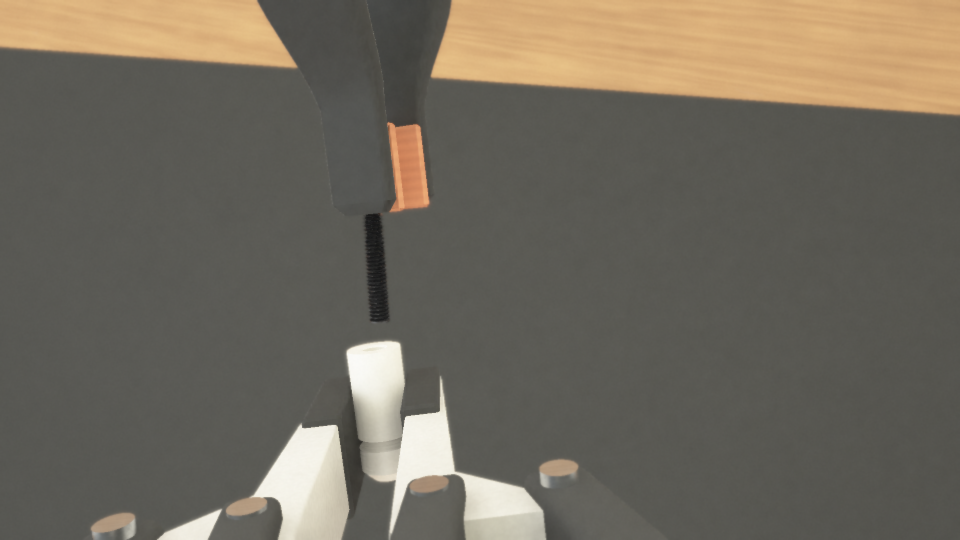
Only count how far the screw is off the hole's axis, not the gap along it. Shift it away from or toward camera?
Toward

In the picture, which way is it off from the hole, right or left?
right

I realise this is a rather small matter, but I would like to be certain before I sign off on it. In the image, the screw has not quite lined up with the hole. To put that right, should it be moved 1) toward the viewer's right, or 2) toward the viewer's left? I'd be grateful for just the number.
2

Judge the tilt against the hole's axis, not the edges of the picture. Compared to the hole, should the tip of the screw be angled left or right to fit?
Right.

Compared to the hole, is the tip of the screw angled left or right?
Left.

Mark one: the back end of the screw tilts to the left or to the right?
right
